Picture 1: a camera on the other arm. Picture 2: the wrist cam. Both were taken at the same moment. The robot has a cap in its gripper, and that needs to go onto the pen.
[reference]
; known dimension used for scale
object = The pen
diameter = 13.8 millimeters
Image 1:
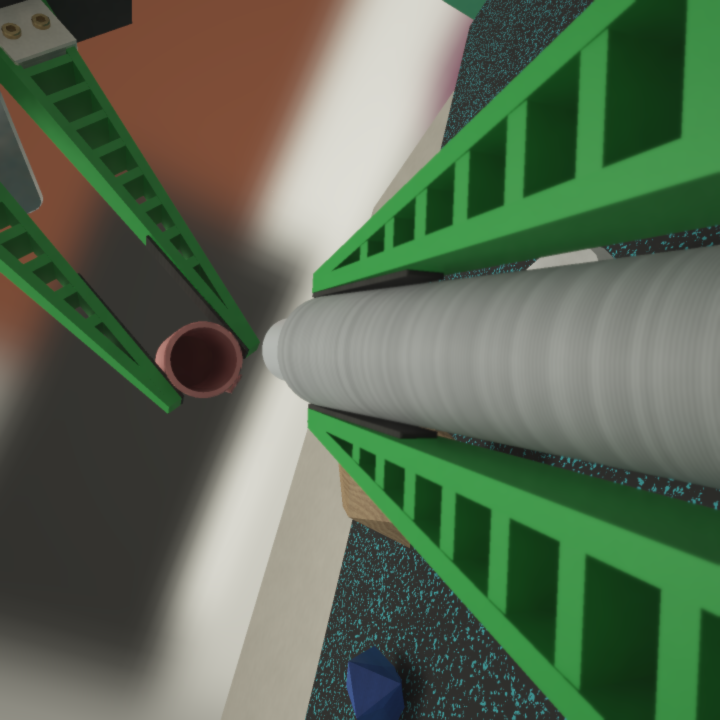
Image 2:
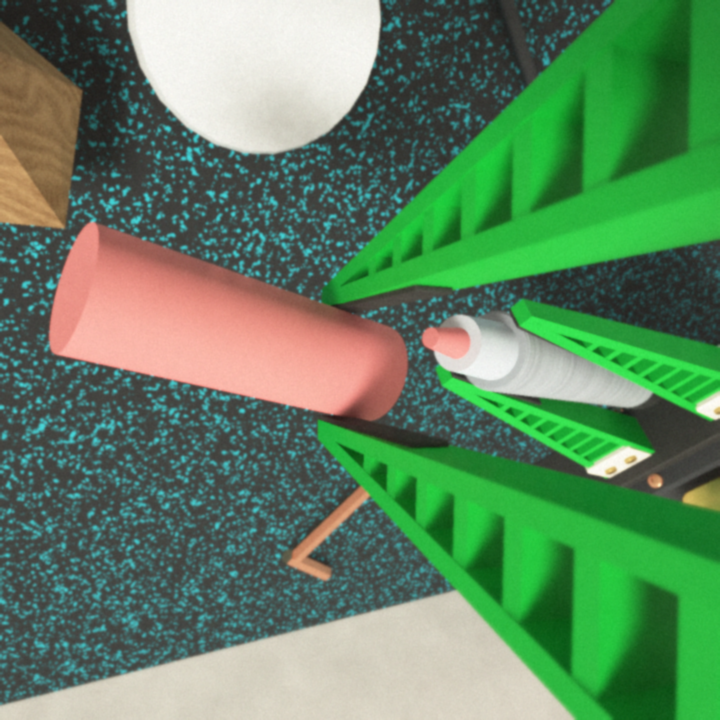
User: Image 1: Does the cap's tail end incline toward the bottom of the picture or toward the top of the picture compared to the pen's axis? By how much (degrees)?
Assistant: 2° down

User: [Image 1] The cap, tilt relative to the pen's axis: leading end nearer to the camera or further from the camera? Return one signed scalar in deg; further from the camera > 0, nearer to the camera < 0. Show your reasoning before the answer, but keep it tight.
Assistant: Leading end at [204, 359]
50 mm back along its center line: [186, 361]
If it were straight, that would be at [155, 354]
The difference has a component of 30.3 px further from the camera
At about 3.39 px/mm, that's 30.3 / 3.39 = 8.9 mm
Its tail end leans asin(8.9 / 50) = 10° that way, so its leading end points nearer to the camera
Final answer: -10

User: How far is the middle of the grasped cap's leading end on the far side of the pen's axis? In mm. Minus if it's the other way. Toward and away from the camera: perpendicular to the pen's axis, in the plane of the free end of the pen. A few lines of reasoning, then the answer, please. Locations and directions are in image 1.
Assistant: Image 1: leading end at [204, 359], pen at [273, 349]
Image 2: leading end at [374, 373], pen at [430, 337]
Let g be the gap along the axis, d the offset away from image 1's camera, and s the offset downward in image 1
s ≈ 3.3 mm
In image 1 it looks 15.5 mm out along the axis: 0.38 g - 0.92 d + 0.03 s = 15.5
In image 2 it looks 8.4 mm out along the axis: 0.61 g + 0.58 d + 0.53 s = 8.4
Solving: g = 19.3 mm, d = -8.8 mm
Final answer: -8.8
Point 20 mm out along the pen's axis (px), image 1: [240, 347]
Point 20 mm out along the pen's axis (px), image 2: [364, 323]
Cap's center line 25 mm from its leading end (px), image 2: [254, 339]
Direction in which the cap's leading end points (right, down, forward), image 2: [0.76, 0.22, 0.61]
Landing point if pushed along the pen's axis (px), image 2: [437, 381]
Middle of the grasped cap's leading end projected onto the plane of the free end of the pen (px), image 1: [231, 362]
